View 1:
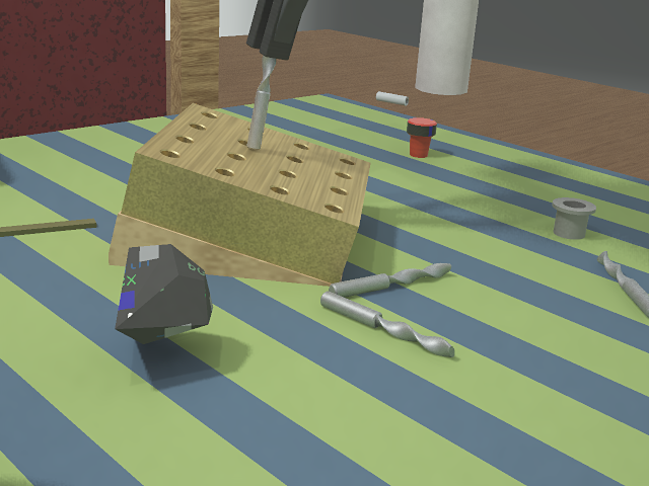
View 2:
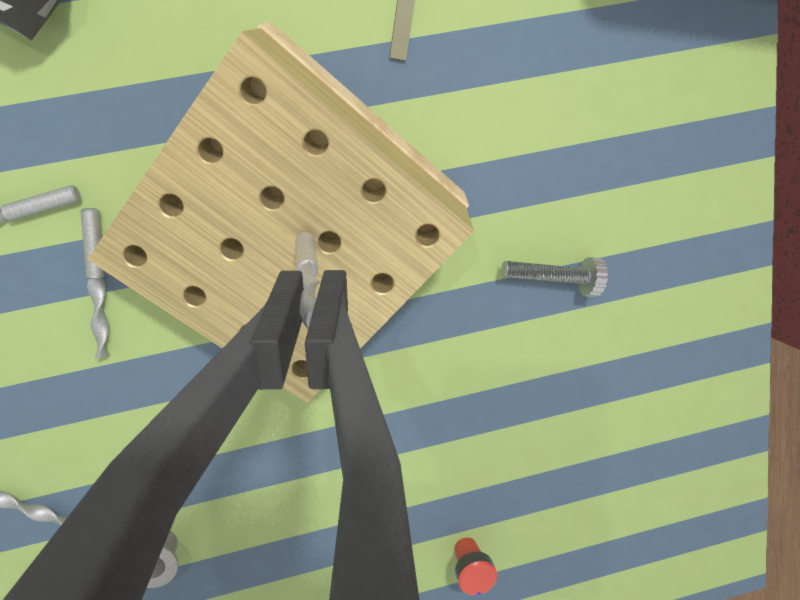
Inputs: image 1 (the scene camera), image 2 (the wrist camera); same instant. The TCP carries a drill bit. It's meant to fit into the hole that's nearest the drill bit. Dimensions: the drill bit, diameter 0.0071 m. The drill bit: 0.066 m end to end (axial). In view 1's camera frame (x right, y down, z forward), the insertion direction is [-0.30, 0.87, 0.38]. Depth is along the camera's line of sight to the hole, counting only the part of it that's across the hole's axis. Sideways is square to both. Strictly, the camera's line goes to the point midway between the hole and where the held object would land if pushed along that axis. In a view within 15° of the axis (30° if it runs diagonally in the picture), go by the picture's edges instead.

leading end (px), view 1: [253, 148]
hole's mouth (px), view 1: [246, 142]
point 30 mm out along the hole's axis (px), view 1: [262, 88]
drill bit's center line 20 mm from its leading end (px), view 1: [260, 109]
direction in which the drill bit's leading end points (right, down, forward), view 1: [-0.20, 0.94, 0.27]
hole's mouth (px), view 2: [329, 242]
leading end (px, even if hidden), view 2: [305, 240]
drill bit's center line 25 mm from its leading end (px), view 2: [307, 265]
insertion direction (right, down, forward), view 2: [-0.01, -0.45, 0.89]
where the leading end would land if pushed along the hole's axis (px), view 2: [305, 239]
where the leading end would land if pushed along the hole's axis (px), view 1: [253, 149]
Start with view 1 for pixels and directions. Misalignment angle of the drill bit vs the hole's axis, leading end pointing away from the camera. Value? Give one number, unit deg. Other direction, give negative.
-7.5
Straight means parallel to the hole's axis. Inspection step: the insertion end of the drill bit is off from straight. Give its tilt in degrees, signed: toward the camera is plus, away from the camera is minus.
7.5°
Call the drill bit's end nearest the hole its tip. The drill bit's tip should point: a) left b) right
a
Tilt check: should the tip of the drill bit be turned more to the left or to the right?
left
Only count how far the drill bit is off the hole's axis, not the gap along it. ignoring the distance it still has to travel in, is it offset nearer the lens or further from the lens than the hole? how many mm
nearer the lens, 8 mm
